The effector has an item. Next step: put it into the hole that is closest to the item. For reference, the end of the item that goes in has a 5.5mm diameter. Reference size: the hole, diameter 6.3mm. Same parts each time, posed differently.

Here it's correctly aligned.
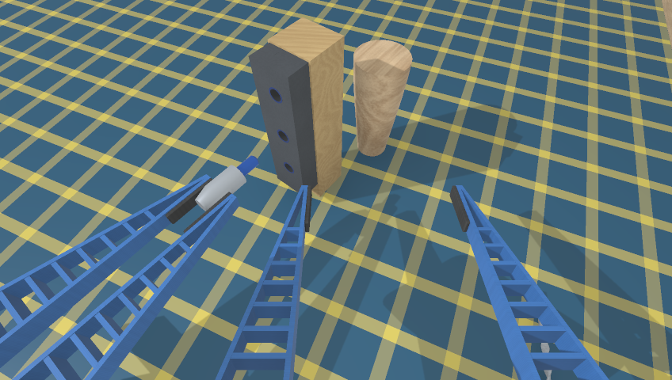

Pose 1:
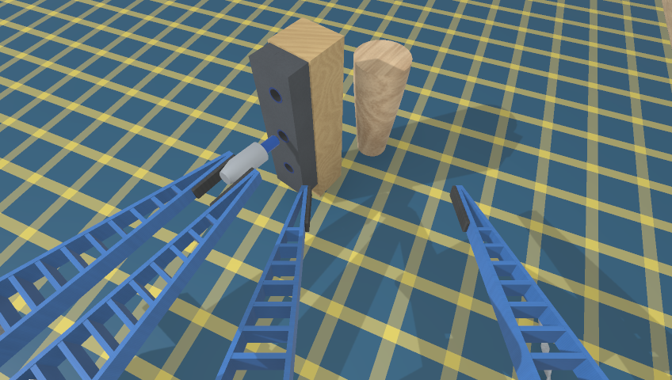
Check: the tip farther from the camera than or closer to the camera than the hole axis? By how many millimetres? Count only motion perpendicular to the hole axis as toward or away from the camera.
Closer, 1 mm
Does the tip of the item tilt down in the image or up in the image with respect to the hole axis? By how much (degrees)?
Down, 2 deg
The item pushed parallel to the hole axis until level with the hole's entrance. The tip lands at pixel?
(282, 134)

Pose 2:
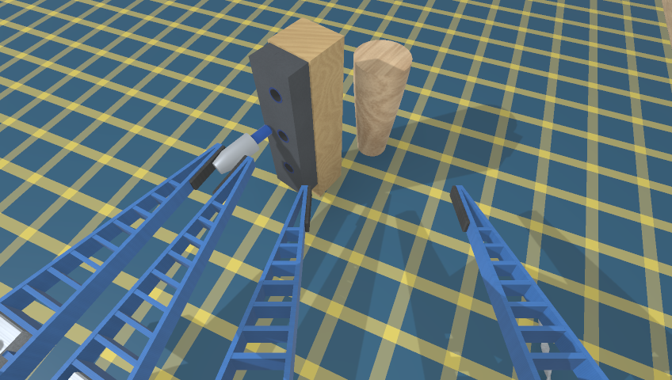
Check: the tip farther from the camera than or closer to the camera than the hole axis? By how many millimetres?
Farther, 5 mm
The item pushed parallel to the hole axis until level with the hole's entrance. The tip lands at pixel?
(270, 127)

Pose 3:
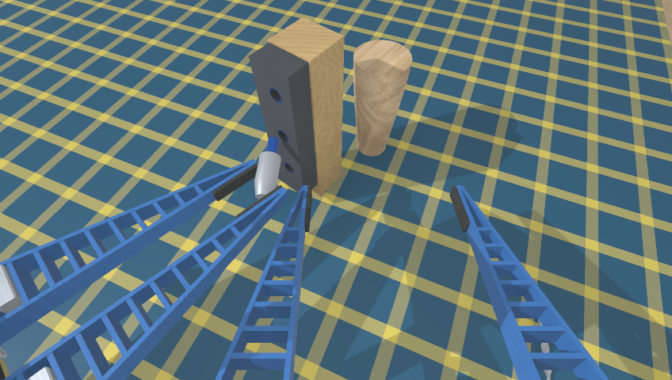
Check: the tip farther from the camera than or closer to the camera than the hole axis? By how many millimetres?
Farther, 3 mm
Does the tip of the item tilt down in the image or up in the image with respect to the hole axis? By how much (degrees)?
Up, 31 deg
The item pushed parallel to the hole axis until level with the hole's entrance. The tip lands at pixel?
(278, 134)
